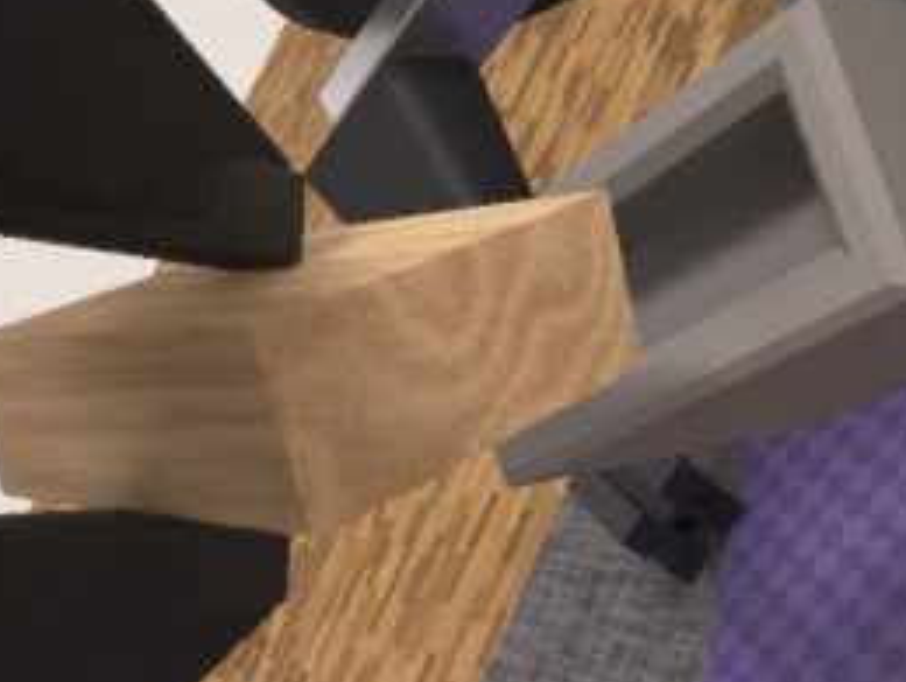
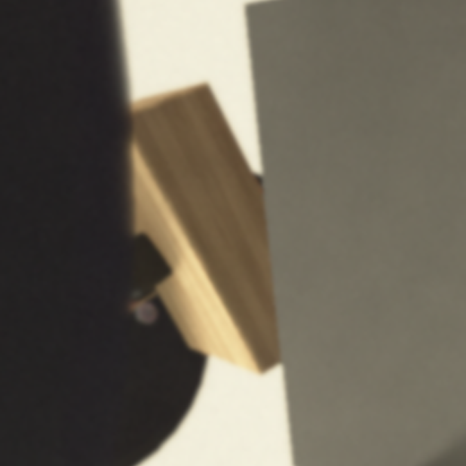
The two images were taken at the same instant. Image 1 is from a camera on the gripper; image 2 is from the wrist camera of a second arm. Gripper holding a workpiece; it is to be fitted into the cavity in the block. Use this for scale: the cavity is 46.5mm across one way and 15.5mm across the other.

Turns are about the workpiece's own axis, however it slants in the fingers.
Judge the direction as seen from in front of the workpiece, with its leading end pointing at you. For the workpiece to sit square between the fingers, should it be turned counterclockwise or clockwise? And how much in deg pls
1.8° counterclockwise
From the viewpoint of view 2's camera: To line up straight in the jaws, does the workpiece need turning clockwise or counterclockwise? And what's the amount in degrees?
1.8° counterclockwise
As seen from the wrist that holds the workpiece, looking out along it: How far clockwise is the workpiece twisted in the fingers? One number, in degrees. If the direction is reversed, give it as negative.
-1.8
